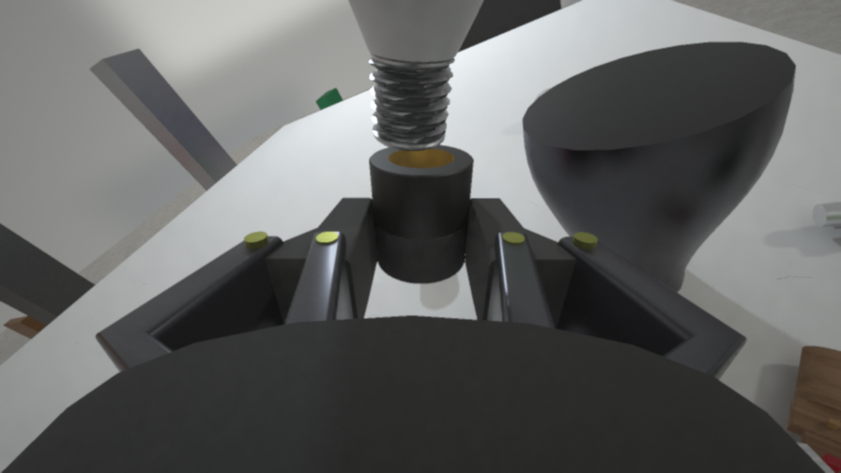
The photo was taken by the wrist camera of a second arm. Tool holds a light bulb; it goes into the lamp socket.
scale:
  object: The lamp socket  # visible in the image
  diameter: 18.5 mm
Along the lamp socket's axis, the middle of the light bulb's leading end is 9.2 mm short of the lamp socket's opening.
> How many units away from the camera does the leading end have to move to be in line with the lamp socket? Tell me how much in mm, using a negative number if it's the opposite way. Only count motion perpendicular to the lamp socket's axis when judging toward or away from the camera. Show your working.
Leading end at [409, 135], lamp socket at [421, 157]
Gap along the axis ≈ 9.2 mm
Pushed straight in, it lands at [410, 174]
Its miss has a component of 17.1 px closer to the camera
Scale that way ≈ 1.25 px/mm
Offset = 17.1 / 1.25 = 13.7 mm
So: 13.7
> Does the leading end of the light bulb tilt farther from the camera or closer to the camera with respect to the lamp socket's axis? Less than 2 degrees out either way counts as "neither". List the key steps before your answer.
If it were straight, the light bulb would be seen about 76° from end-on
It's seen about 67° from end-on
Its rear end leans 76 - 67 = 9° closer to the camera, so its leading end points farther from the camera
So: farther
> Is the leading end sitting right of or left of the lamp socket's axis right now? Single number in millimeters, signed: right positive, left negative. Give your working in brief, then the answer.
Leading end at [409, 135], lamp socket at [421, 157]
Gap along the axis ≈ 9.2 mm
Pushed straight in, it lands at [410, 174]
Its miss has a component of 11.4 px left
Scale that way ≈ 3.81 px/mm
Offset = 11.4 / 3.81 = 3.0 mm
So: -3.0
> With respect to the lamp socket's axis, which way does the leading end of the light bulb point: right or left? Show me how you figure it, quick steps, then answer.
Leading end at [409, 135]
20 mm back along its center line: [413, 32]
If it were straight, that would be at [407, 31]
The difference has a component of 5.8 px right
At about 5.23 px/mm, that's 5.8 / 5.23 = 1.1 mm
Its rear end leans asin(1.1 / 20) = 3° that way, so its leading end points left
So: left
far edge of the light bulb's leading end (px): [410, 123]
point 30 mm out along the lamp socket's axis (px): [421, 29]
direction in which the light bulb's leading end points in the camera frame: [-0.06, 0.76, 0.65]
